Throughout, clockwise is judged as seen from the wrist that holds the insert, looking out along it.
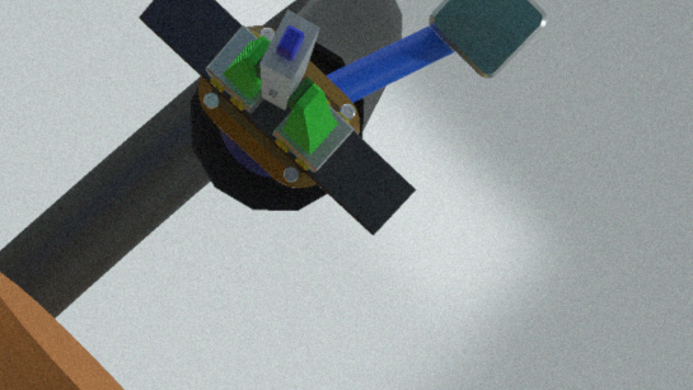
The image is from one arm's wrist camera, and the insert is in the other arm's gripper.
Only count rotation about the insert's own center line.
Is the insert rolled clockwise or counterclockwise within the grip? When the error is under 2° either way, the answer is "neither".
clockwise

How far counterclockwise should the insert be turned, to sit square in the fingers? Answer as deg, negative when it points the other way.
14
